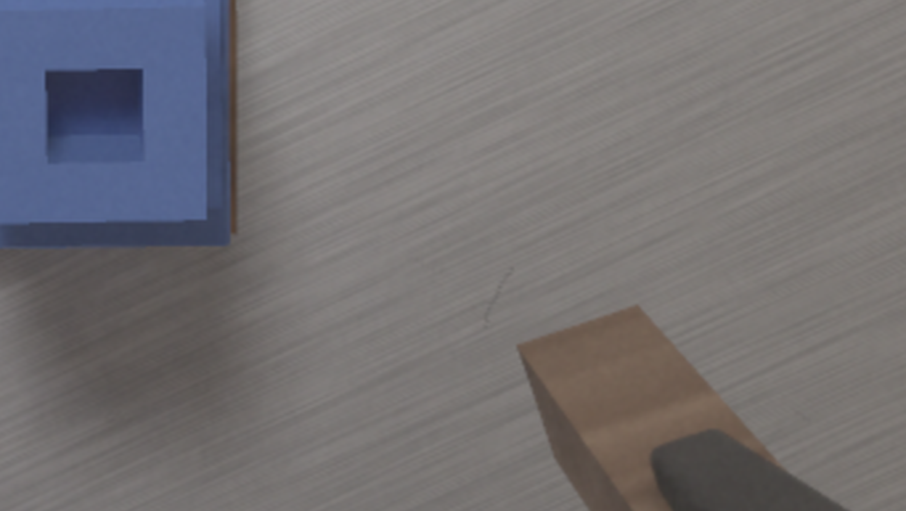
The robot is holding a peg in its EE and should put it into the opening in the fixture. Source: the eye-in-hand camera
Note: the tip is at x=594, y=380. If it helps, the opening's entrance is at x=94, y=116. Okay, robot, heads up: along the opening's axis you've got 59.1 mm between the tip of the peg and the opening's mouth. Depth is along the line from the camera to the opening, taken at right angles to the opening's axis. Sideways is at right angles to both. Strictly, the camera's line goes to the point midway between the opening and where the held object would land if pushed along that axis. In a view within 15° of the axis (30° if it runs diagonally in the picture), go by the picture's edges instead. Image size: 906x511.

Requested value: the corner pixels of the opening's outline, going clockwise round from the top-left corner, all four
x=45, y=70, x=142, y=68, x=144, y=161, x=47, y=163
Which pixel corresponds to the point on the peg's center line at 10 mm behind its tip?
x=633, y=431
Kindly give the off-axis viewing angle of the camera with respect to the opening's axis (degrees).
16 deg
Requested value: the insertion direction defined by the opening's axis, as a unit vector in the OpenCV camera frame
[0.06, -0.23, 0.97]
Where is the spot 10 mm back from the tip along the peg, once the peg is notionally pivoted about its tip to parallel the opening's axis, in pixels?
x=629, y=439
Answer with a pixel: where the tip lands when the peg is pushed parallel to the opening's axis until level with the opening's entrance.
x=450, y=130
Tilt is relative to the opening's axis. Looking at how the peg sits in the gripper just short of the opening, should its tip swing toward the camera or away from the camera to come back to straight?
Its tip should swing 3° toward the camera.
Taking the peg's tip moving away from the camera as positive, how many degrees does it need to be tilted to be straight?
-3°
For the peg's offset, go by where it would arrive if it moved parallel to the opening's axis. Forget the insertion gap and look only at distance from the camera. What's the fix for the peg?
Move it toward the camera.
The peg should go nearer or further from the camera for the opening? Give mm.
Nearer, 12 mm.
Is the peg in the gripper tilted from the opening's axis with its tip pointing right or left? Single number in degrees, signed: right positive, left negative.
-2
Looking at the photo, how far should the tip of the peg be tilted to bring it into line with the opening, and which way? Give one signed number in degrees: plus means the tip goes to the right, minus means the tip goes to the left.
2°
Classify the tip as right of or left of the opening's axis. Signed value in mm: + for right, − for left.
29
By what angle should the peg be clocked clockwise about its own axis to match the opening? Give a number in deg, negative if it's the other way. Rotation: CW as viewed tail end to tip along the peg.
18
